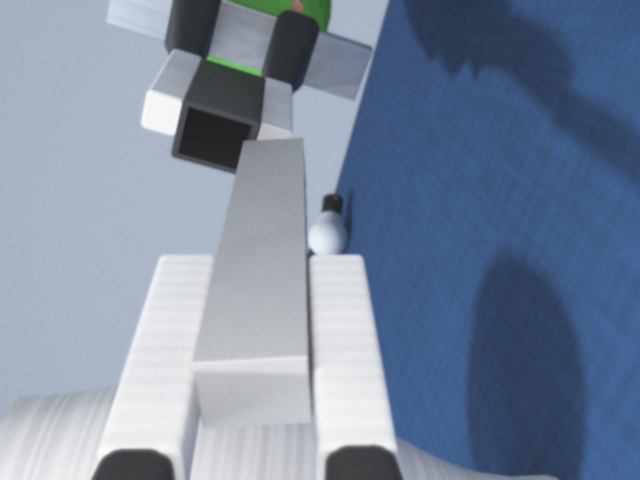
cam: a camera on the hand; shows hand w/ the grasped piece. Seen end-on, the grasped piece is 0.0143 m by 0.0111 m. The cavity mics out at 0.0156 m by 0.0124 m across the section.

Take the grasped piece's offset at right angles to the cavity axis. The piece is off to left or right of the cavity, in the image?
Right
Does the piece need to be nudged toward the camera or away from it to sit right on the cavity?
Toward it
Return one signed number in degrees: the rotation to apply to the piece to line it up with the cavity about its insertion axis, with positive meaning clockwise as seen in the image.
21
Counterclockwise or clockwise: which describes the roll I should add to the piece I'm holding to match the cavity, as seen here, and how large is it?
Clockwise, 21°.
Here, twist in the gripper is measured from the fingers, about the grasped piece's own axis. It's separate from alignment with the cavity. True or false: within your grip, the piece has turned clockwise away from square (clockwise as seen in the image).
False
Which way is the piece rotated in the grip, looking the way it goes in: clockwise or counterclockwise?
counterclockwise
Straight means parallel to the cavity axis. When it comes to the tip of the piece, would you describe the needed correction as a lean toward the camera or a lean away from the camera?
Toward
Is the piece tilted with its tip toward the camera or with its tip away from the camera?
It's tilted 4° with its tip away from the camera.
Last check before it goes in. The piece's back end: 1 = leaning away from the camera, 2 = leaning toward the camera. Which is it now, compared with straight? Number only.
2
